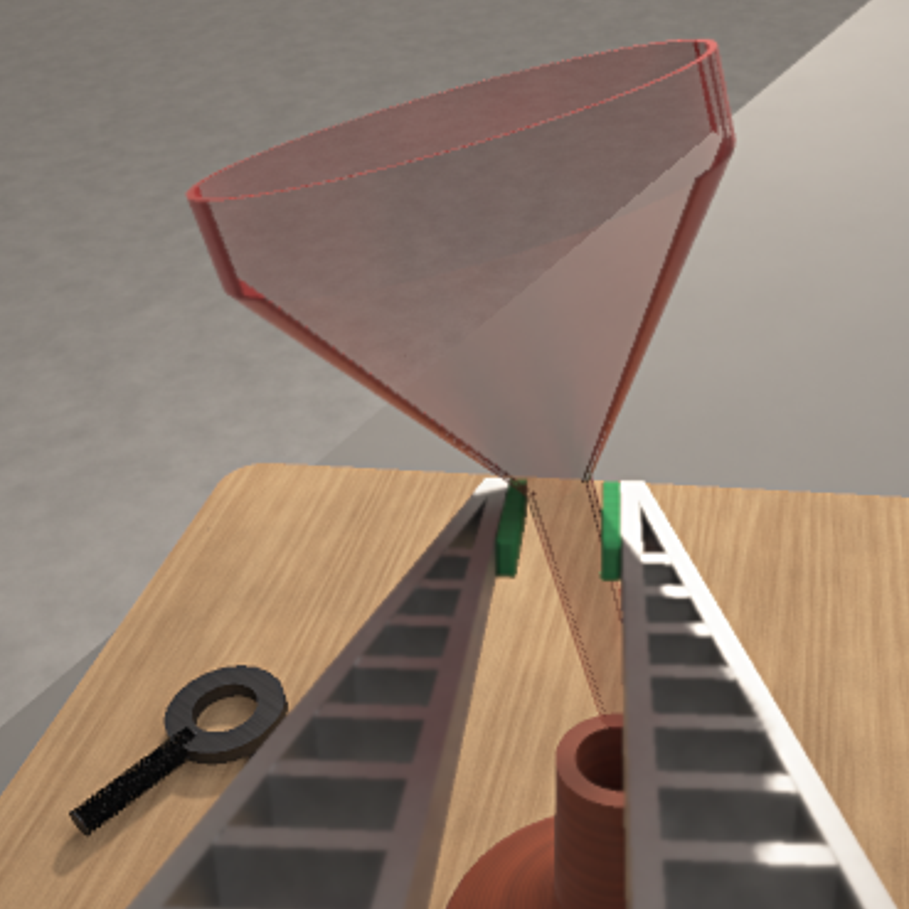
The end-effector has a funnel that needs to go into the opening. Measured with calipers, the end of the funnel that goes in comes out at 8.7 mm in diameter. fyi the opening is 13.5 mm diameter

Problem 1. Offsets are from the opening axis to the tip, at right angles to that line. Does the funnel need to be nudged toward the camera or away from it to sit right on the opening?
Away from it

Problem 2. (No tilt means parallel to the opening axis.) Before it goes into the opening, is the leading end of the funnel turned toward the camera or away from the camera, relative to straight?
toward

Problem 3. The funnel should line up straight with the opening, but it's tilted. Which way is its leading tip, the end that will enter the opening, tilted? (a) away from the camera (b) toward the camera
b

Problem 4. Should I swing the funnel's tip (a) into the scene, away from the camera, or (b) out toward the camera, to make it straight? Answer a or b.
a

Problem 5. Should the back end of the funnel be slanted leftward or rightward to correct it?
It should be slanted rightward.

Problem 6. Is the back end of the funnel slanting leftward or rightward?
It slants leftward.

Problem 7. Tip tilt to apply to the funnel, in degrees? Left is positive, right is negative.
+16°
